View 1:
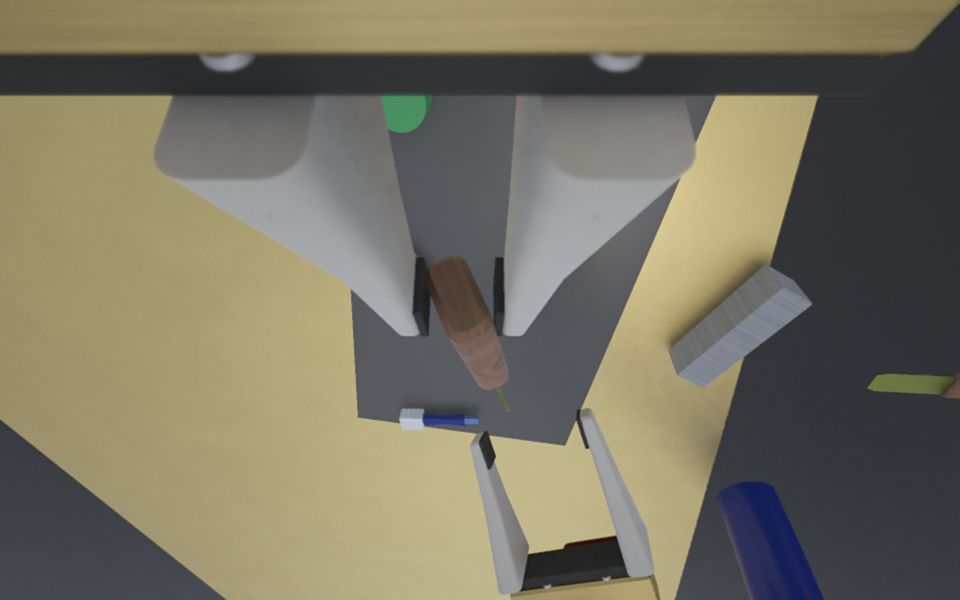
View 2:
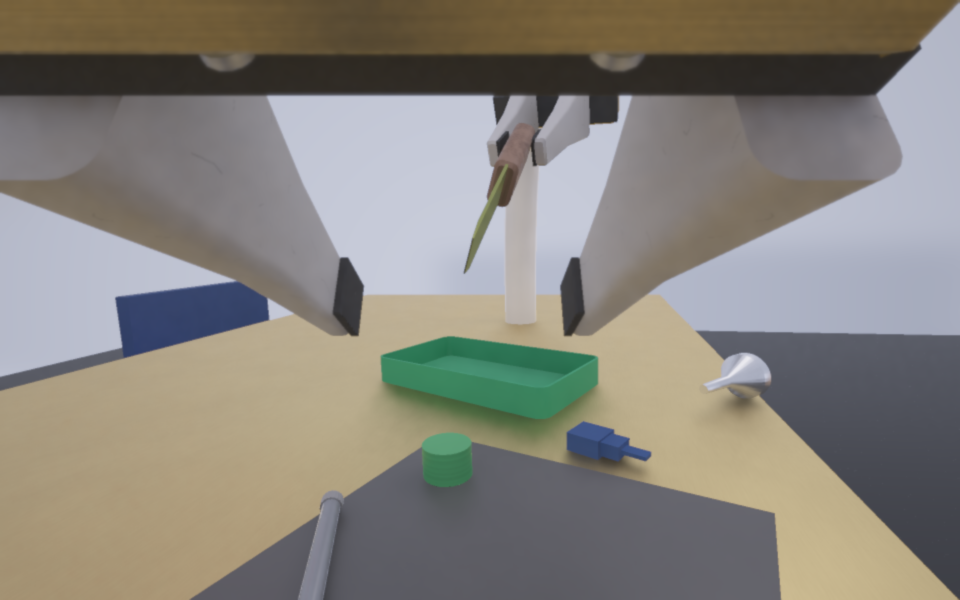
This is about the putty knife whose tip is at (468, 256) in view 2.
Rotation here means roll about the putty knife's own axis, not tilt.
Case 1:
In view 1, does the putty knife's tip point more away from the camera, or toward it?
Away
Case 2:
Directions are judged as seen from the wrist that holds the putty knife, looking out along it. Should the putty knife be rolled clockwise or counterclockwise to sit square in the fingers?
Clockwise
